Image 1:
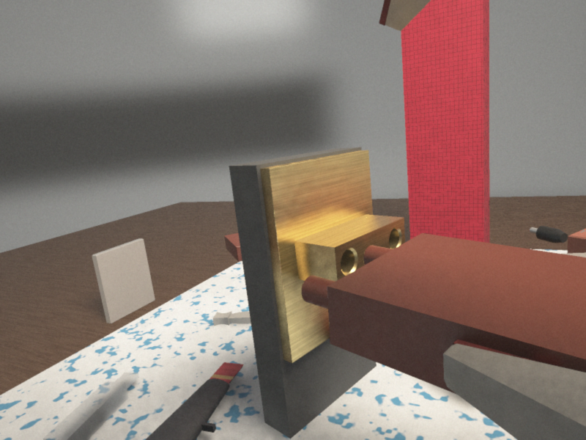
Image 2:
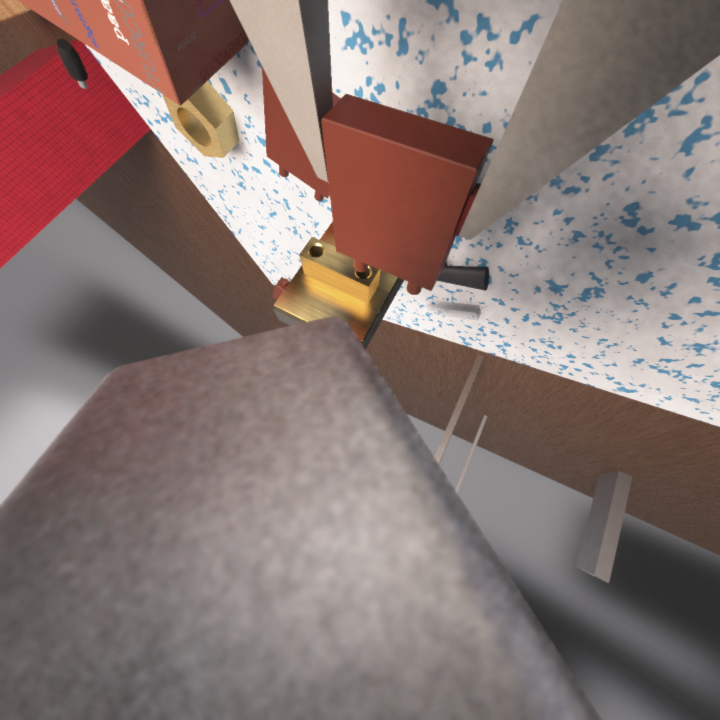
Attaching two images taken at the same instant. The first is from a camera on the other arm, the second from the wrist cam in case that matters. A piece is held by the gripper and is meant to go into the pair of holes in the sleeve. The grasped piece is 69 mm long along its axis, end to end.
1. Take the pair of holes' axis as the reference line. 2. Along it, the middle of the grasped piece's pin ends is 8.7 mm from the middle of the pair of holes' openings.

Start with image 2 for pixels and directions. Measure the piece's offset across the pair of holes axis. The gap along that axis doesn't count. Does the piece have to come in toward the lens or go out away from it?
out
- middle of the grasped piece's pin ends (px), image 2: (386, 278)
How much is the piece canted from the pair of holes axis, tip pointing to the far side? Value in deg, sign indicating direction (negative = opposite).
-4
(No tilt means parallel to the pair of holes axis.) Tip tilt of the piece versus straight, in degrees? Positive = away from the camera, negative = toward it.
-4°
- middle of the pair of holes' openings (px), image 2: (339, 260)
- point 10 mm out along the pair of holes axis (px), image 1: (398, 253)
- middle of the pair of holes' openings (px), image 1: (374, 249)
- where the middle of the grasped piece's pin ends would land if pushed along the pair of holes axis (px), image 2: (385, 287)
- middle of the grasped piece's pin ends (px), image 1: (341, 270)
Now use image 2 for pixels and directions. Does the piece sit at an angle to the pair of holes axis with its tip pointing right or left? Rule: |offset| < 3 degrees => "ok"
ok
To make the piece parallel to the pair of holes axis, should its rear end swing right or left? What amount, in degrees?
0 degrees
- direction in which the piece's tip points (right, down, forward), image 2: [0.01, 0.37, 0.93]
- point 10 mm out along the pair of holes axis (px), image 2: (338, 248)
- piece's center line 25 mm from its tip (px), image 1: (420, 290)
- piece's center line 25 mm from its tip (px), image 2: (391, 241)
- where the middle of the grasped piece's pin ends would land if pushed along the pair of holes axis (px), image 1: (319, 266)
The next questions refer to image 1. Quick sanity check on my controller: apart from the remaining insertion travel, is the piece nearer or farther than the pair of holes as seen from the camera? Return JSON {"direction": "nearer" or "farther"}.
{"direction": "nearer"}
